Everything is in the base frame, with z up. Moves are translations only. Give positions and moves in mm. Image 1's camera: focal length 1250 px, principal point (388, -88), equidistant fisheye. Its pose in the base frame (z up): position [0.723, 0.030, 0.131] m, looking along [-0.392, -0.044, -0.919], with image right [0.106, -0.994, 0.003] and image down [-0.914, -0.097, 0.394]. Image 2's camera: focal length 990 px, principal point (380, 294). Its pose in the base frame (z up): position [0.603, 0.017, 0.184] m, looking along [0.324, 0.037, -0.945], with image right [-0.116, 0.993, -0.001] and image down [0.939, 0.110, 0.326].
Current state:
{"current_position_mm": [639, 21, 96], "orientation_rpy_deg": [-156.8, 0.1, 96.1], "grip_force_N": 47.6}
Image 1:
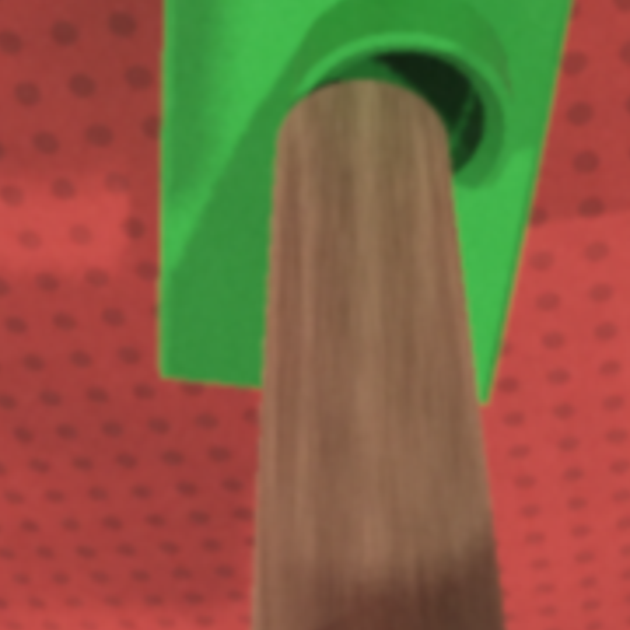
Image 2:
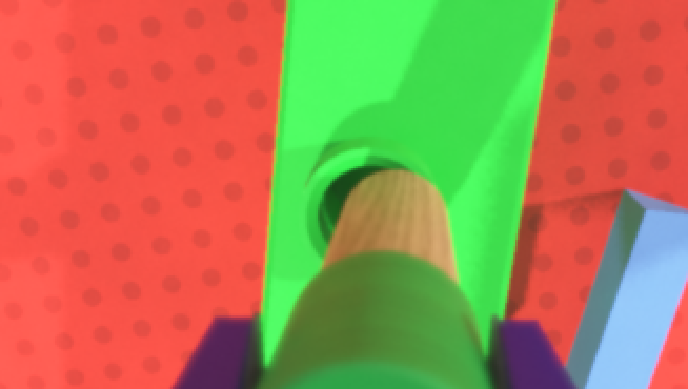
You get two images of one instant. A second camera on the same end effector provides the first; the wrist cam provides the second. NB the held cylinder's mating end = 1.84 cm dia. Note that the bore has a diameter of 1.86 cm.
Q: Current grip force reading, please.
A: 47.6 N
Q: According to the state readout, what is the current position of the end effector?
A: [639, 21, 96]
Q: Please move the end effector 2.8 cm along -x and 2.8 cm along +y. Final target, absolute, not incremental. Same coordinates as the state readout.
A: [611, 49, 96]
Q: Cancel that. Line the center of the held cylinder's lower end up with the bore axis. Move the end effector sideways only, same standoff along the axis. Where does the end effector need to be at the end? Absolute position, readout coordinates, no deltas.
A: [640, 17, 96]
